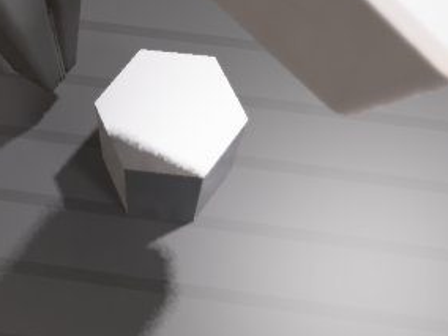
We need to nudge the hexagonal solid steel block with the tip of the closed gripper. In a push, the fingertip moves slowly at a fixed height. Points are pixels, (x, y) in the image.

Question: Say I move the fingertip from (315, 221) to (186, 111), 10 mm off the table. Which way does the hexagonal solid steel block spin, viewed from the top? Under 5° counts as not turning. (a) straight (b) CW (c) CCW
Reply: c
